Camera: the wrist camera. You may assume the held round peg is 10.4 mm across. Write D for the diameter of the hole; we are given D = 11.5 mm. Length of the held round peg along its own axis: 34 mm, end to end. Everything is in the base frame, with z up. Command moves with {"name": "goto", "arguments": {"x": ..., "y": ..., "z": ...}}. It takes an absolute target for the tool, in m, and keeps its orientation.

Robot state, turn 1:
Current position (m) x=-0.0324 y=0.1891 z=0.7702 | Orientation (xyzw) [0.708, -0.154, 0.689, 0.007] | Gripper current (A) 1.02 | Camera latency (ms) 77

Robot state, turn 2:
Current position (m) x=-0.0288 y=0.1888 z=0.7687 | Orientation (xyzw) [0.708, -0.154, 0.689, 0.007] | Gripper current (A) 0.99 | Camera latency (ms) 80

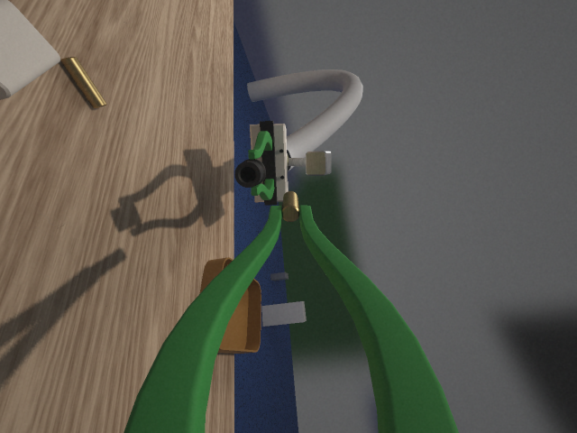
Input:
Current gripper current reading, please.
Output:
0.99 A

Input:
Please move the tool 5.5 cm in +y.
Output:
{"name": "goto", "arguments": {"x": -0.0288, "y": 0.2438, "z": 0.7687}}
